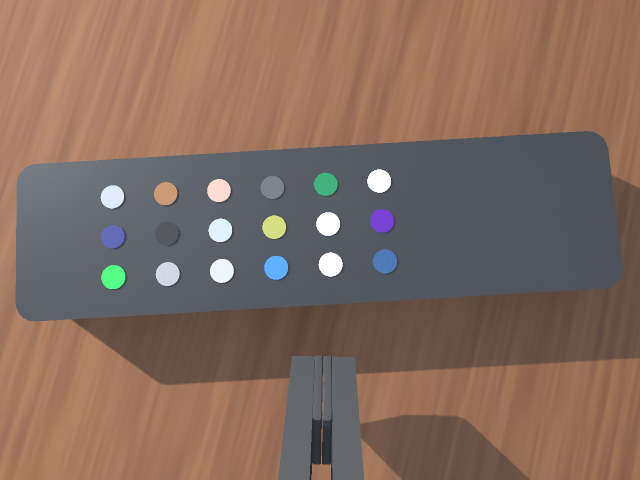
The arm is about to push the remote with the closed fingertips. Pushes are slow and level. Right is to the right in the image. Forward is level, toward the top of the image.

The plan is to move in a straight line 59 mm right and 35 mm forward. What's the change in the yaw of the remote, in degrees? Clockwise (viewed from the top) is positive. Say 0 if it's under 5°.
-9
